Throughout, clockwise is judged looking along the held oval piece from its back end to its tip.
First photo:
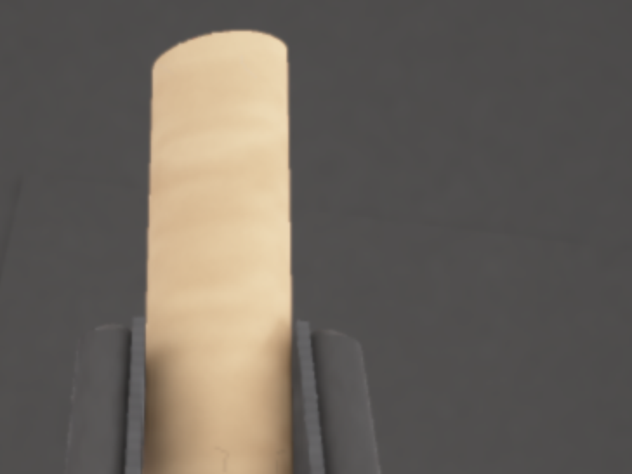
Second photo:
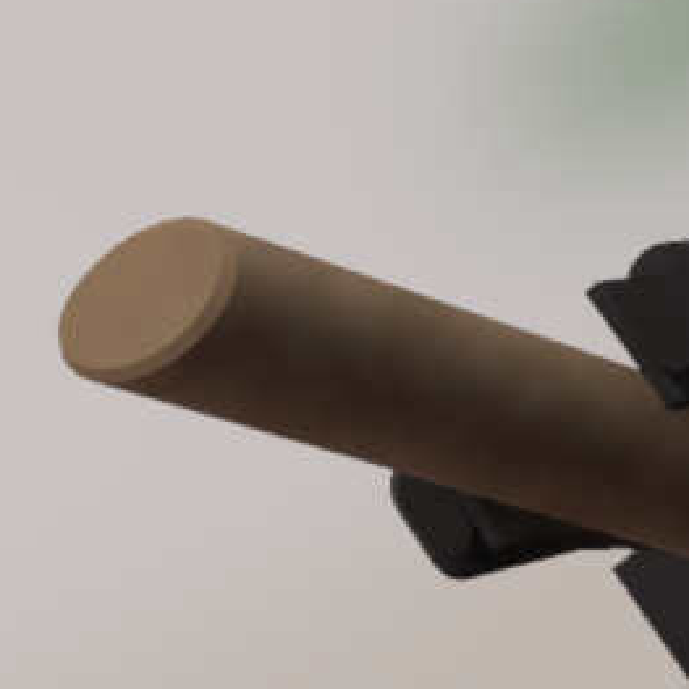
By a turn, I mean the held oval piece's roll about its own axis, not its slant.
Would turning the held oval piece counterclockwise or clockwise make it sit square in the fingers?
Clockwise
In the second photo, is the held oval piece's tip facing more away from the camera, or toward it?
Toward
